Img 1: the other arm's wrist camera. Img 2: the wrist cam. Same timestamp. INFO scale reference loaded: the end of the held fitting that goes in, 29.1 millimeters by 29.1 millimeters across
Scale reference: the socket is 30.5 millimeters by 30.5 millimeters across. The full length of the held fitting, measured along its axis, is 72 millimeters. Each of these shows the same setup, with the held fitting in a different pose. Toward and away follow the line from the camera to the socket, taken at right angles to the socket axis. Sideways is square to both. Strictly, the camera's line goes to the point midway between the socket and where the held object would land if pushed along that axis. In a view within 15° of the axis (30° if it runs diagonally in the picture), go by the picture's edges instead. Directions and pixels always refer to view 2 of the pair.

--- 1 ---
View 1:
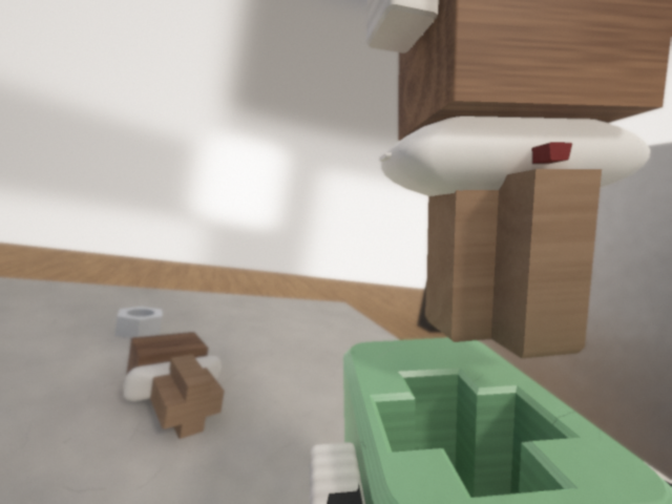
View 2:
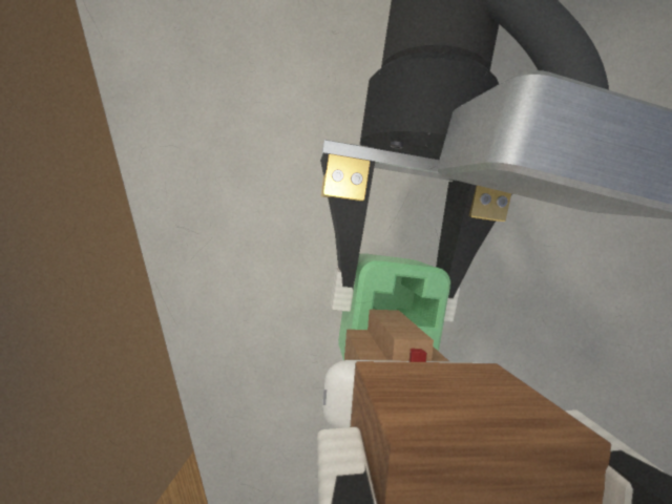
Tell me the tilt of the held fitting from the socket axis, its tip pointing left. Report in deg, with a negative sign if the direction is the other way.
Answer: +0.3

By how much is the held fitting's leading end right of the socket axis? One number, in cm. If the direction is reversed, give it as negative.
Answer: -1.52

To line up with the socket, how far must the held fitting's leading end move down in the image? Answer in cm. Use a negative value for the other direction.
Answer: -0.93

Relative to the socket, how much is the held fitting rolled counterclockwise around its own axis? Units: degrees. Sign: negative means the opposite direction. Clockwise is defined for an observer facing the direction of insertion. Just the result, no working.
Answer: +3.3

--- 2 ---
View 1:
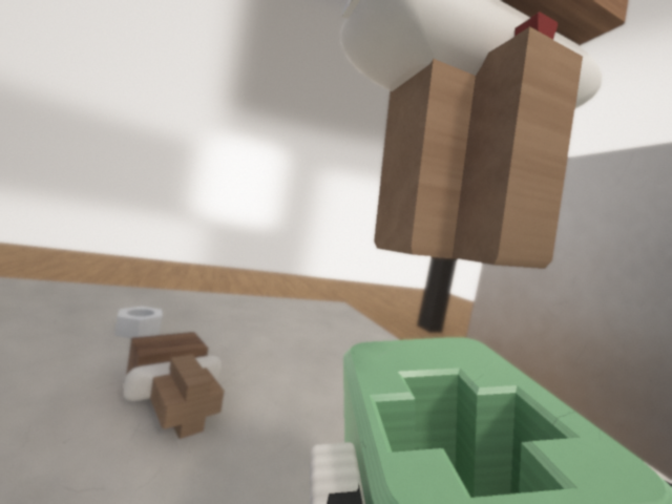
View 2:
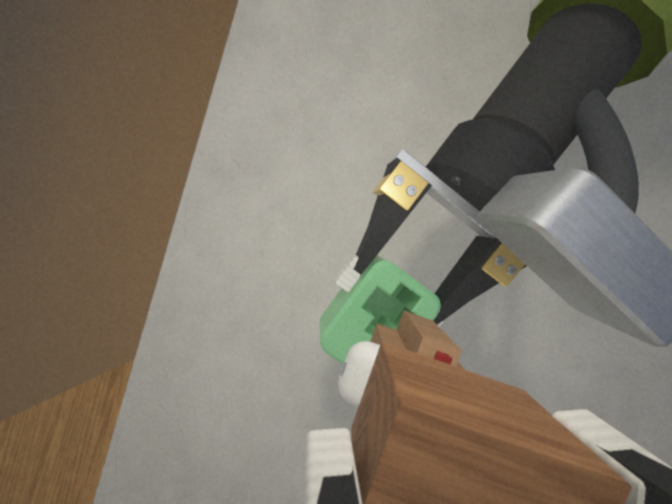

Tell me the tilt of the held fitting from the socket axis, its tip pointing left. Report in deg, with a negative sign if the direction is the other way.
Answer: -7.0

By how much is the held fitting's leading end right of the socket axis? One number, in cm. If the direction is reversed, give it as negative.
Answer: -0.30

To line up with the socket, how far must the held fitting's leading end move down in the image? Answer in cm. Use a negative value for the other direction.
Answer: -0.43

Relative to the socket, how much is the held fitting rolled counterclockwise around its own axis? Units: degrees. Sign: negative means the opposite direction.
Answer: +18.0

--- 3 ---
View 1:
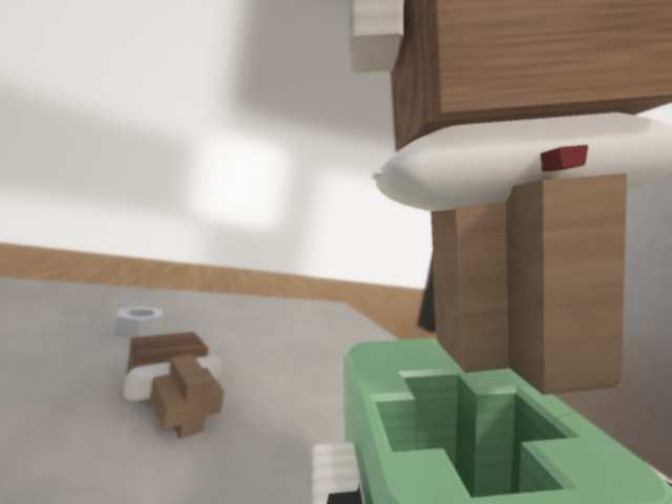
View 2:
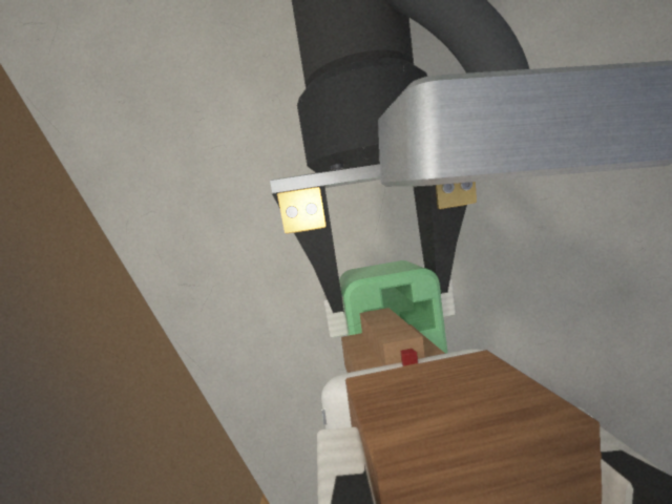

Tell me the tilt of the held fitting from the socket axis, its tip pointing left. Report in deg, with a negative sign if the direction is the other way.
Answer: +3.8

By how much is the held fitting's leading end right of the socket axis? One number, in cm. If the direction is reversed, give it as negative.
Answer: -1.27

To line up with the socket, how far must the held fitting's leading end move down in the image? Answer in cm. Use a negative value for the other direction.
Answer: -0.60

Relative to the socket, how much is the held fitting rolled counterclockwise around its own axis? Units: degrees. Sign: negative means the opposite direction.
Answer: -1.8

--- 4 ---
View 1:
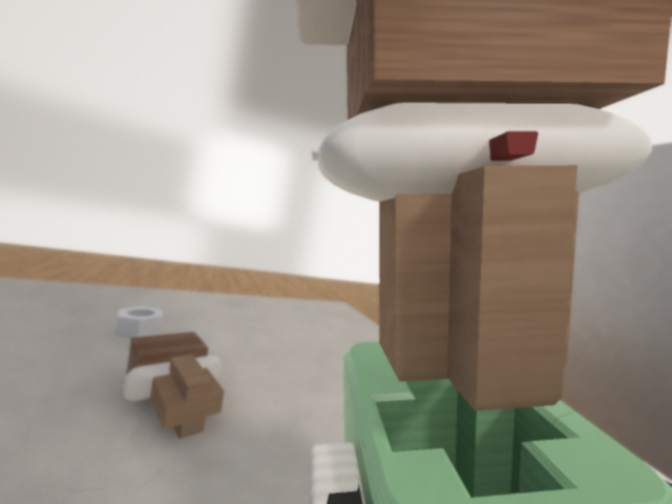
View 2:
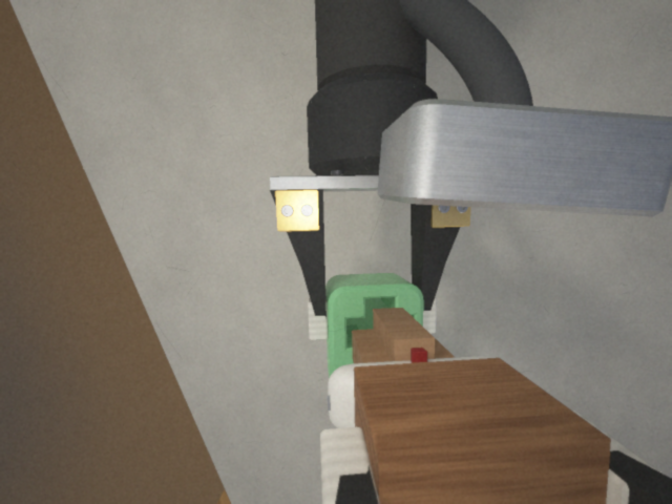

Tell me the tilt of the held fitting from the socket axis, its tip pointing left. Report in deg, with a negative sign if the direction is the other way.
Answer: 0.0

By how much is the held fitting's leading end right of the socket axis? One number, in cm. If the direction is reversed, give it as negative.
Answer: 0.00

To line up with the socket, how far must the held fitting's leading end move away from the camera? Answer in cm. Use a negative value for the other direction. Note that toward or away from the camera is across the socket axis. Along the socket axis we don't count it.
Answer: 0.00

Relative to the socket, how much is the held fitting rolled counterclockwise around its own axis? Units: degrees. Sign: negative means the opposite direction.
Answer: 0.0

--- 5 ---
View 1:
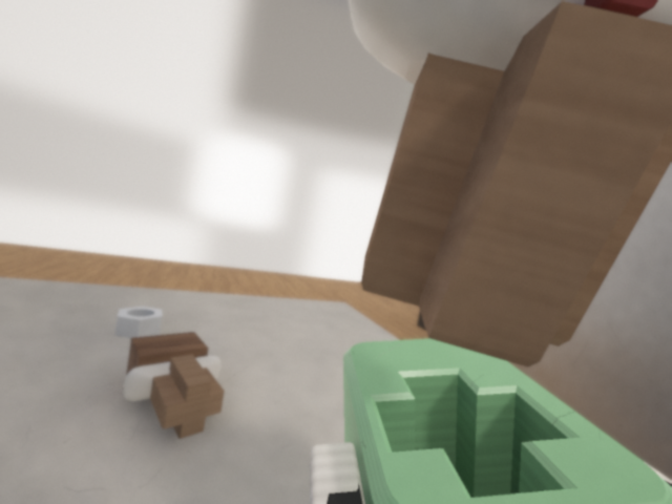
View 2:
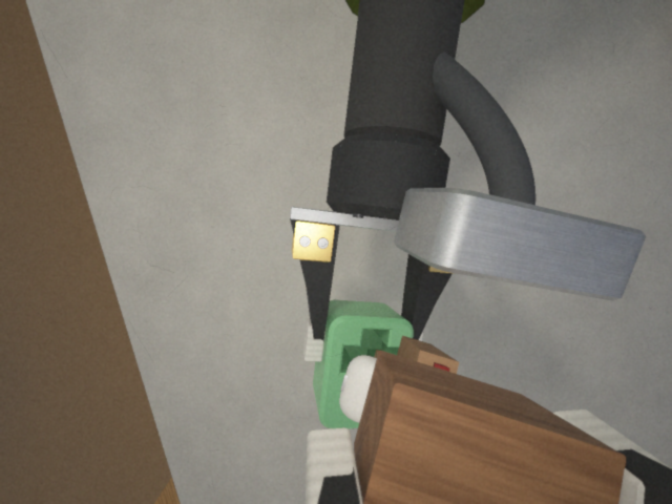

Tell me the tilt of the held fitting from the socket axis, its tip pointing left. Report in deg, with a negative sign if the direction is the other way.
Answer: -2.6

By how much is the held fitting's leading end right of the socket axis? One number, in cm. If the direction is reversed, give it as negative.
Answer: +0.83

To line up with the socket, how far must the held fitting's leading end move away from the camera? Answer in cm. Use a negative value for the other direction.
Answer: +0.04

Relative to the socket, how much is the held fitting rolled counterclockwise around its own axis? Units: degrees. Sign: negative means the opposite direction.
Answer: -10.8
